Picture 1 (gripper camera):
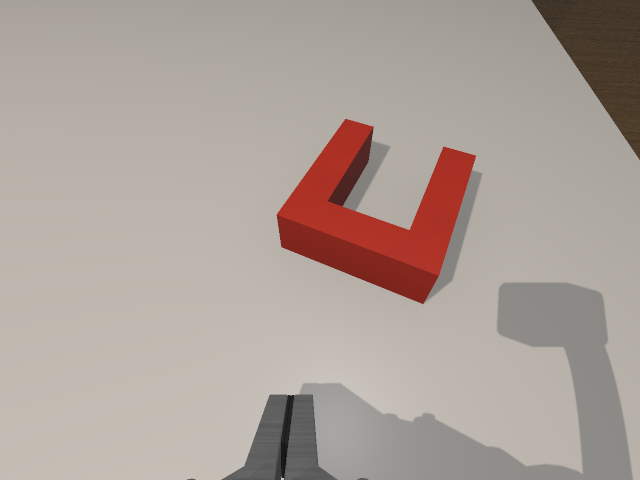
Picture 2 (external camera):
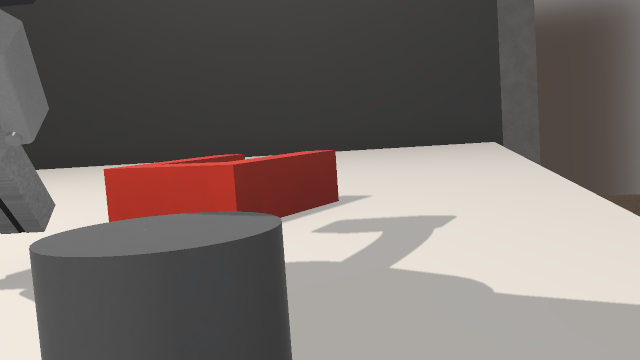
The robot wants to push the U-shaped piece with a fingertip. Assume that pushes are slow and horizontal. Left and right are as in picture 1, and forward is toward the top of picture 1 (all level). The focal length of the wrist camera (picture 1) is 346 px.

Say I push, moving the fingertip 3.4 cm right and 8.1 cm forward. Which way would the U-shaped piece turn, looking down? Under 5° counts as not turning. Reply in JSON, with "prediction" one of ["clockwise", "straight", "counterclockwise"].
{"prediction": "straight"}
